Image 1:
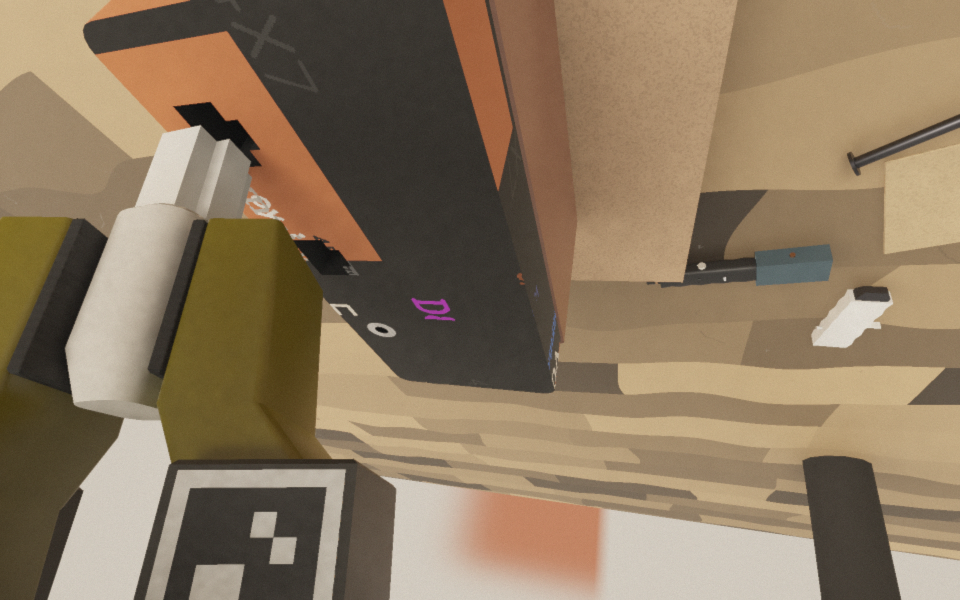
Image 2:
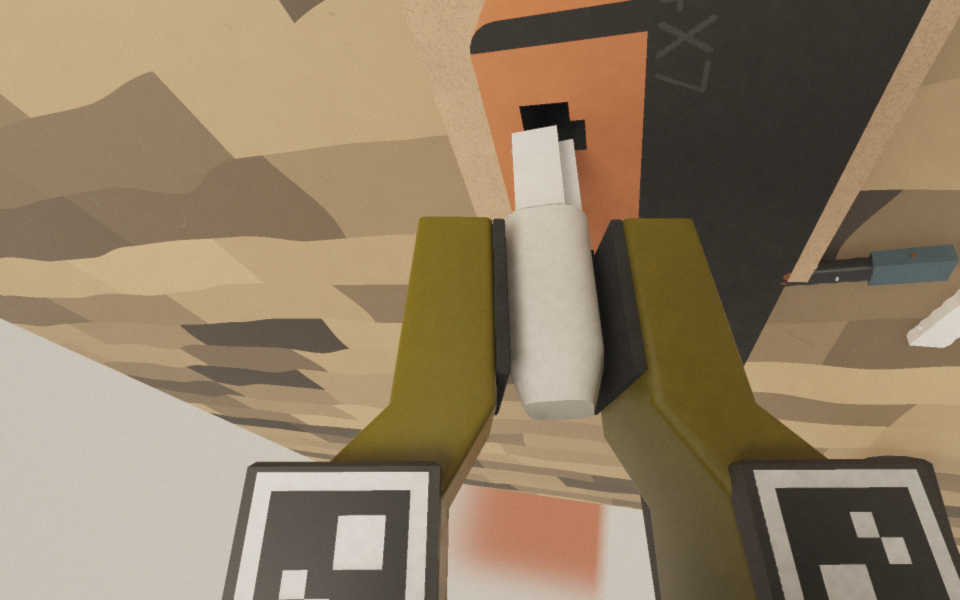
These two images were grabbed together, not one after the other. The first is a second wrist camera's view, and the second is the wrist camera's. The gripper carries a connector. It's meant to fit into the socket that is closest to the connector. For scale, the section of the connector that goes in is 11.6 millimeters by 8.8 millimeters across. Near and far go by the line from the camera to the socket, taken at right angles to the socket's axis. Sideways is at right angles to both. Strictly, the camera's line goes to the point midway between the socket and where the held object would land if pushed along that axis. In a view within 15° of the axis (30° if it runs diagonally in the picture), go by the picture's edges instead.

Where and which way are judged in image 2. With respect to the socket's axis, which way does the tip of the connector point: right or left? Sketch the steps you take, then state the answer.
Tip at [538, 155]
30 mm back along its center line: [553, 331]
If it were straight, that would be at [508, 319]
The difference has a component of 46.2 px right
At about 7.83 px/mm, that's 46.2 / 7.83 = 5.9 mm
Its rear end leans asin(5.9 / 30) = 11° that way, so its tip points left
=> left
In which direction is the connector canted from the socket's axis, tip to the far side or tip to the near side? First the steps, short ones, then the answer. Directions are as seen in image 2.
If it were straight, the connector would be seen about 42° from end-on
It's seen about 47° from end-on
Its rear end leans 47 - 42 = 5° to the far side, so its tip points to the near side
=> near side
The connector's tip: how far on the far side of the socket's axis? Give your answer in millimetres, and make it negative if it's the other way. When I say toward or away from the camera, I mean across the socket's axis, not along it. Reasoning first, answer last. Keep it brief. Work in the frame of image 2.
Image 2: tip at [538, 155], socket at [548, 137]
Image 1: tip at [210, 155], socket at [219, 137]
Let g be the gap along the axis, d the offset away from image 2's camera, and s the offset to the right in image 2
s ≈ -1.0 mm
In image 2 it looks 2.8 mm out along the axis: 0.64 g + 0.76 d + 0.01 s = 2.8
In image 1 it looks 0.3 mm across the axis (right is positive): 0.69 d + 0.72 s = 0.3
Solving: g = 2.6 mm, d = 1.5 mm
=> 1.5
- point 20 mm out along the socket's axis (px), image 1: [152, 236]
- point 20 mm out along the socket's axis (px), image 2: [531, 236]
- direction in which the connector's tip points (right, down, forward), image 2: [-0.01, -0.90, 0.44]
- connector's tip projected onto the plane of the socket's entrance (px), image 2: [540, 144]
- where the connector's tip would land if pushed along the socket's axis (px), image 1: [217, 144]
